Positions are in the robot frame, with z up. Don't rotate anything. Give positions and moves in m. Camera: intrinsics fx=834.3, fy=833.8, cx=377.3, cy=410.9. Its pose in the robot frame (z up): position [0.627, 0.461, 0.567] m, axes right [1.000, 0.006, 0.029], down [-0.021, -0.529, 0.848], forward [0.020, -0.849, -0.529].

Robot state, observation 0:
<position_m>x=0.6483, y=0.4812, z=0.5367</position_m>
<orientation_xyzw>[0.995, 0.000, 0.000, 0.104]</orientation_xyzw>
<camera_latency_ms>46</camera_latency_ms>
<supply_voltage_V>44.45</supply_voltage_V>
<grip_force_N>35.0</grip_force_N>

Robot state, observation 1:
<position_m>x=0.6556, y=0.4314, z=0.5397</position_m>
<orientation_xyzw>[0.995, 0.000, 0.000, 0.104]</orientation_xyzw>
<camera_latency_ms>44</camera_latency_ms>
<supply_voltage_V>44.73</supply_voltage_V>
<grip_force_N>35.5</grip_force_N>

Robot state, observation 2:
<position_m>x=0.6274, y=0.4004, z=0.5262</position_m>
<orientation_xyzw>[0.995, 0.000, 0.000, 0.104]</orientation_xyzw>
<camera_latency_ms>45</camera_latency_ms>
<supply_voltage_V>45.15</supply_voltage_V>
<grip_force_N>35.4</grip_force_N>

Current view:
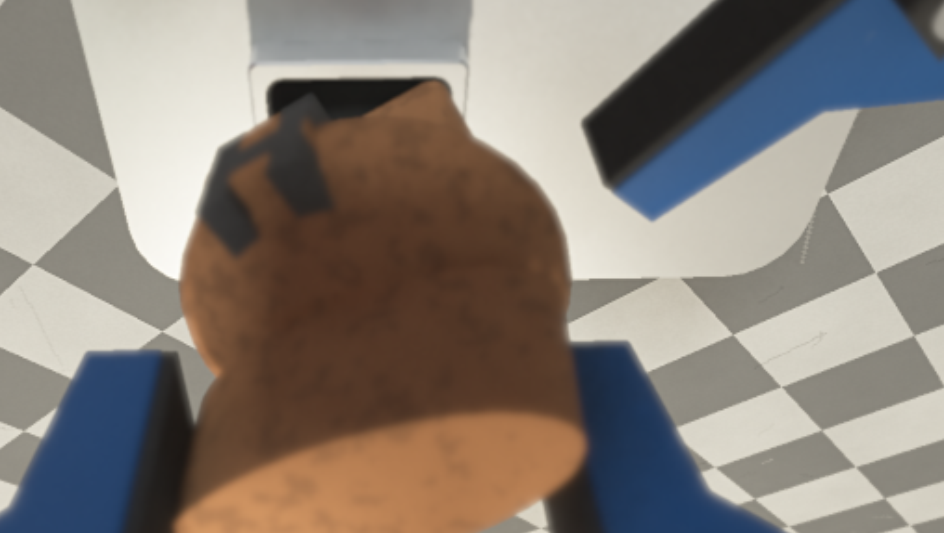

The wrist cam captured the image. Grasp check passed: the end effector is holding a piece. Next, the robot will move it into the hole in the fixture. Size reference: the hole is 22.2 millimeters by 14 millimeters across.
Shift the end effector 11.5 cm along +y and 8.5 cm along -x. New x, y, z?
x=0.5424, y=0.5154, z=0.5262
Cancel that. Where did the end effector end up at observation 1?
x=0.6556, y=0.4314, z=0.5397
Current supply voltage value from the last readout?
45.15 V
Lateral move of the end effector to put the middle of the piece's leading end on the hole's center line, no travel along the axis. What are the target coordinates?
x=0.6247, y=0.3978, z=0.5267
